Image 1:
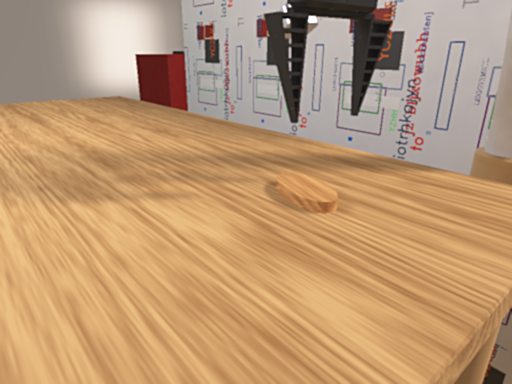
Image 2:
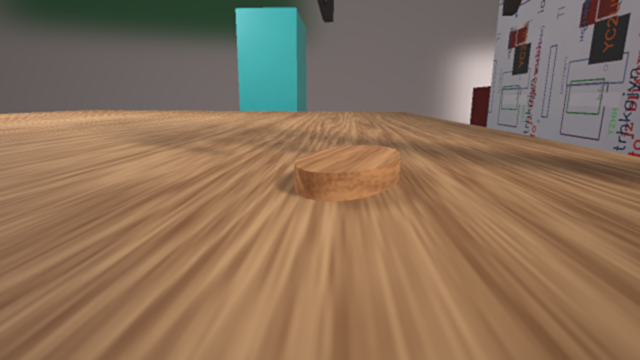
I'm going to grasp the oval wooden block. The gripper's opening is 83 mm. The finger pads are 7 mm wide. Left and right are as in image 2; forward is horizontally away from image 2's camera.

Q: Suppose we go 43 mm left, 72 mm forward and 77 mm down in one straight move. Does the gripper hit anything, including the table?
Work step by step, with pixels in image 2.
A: Path of the gripper's tip: [414, 17] to [325, 150]
Height above the table: 82 mm to 5 mm
Nothing is in the way.
Answer: No
